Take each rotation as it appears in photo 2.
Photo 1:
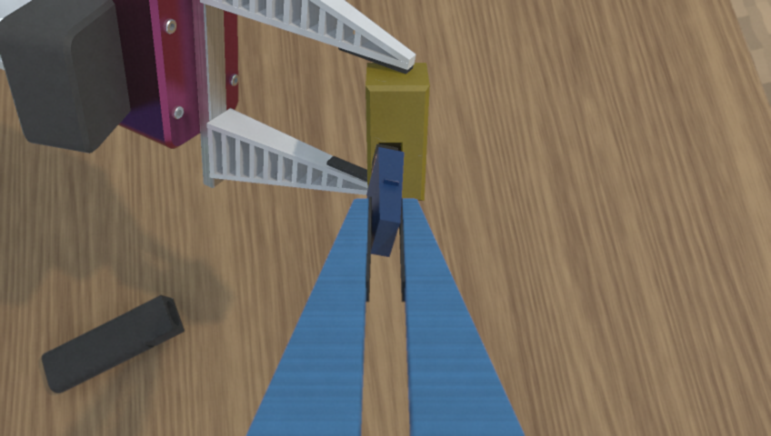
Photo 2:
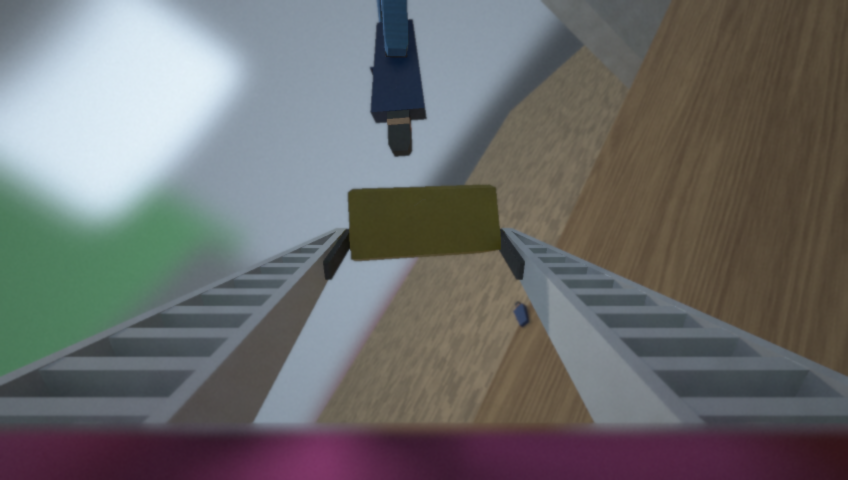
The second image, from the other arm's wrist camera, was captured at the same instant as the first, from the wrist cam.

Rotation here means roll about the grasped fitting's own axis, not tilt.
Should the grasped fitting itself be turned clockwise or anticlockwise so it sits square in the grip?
clockwise
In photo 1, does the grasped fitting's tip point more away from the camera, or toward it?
away
